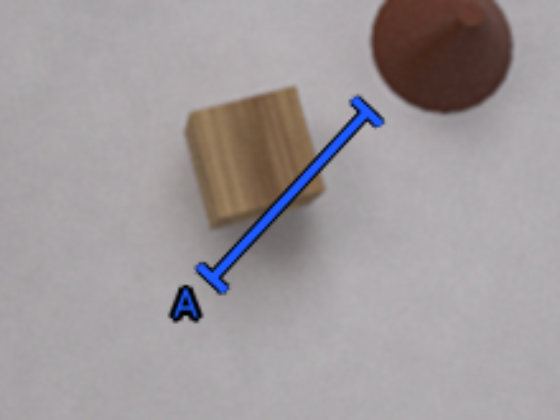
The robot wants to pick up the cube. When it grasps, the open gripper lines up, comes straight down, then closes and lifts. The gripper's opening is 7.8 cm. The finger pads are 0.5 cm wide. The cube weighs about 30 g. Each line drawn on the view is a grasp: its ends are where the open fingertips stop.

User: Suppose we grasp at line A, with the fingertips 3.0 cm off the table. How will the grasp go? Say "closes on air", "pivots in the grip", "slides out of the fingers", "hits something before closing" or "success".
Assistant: slides out of the fingers
